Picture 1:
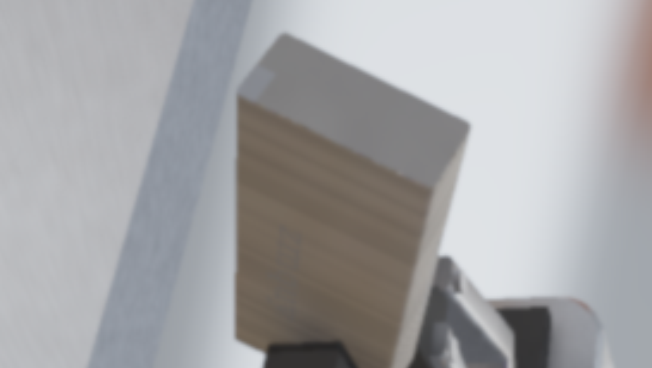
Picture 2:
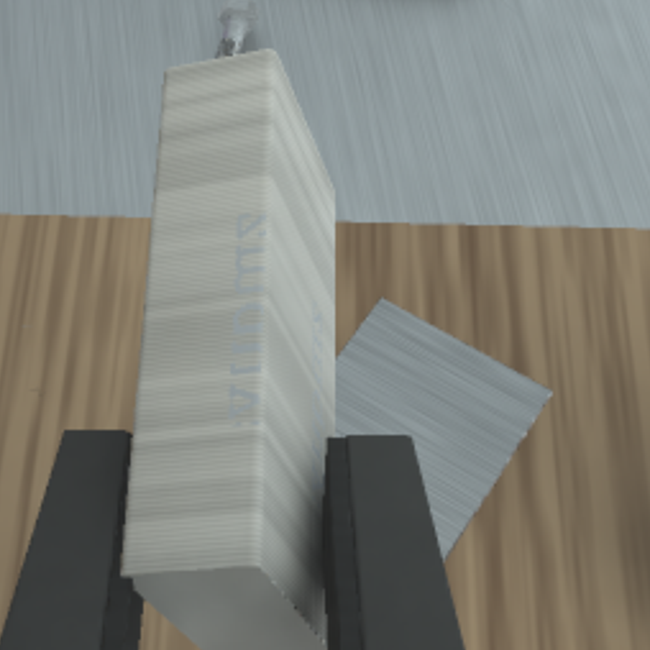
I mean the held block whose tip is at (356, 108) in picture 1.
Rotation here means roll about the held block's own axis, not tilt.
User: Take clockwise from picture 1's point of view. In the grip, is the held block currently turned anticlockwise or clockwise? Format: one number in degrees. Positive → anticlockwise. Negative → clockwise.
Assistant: -18

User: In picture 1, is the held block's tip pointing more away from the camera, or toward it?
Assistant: Toward

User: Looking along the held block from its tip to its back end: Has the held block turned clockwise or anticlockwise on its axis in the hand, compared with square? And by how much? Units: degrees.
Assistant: 18 degrees clockwise

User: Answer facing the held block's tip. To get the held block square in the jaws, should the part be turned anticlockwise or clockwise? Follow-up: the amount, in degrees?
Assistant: 18 degrees anticlockwise

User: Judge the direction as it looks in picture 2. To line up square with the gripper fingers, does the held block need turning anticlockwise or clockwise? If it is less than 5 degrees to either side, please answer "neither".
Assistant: Clockwise
